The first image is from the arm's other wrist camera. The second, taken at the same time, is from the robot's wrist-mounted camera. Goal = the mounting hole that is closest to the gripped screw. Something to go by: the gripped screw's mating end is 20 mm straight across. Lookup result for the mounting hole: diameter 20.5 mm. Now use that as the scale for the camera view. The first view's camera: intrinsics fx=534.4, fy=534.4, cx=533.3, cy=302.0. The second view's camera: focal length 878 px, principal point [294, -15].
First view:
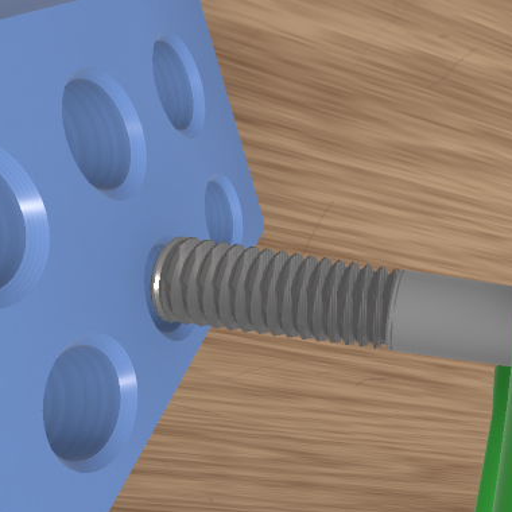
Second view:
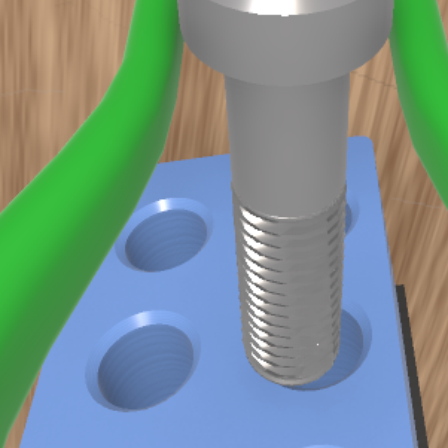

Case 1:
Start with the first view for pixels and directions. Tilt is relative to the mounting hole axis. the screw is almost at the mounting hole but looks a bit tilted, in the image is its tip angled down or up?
its tip is angled up.
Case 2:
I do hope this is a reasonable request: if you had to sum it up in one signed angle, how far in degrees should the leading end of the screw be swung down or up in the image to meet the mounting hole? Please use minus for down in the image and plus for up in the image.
-11.3°
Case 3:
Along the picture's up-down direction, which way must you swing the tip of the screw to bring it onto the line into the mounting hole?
Downward
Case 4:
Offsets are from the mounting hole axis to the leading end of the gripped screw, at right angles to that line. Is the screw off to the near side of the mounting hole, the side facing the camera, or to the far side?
near
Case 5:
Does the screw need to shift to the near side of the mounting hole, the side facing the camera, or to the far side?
far
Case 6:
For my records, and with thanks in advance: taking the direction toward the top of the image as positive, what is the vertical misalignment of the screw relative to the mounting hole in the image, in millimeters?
+2.3 mm
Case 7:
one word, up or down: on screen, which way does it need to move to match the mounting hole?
down
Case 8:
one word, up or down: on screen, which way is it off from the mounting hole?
up
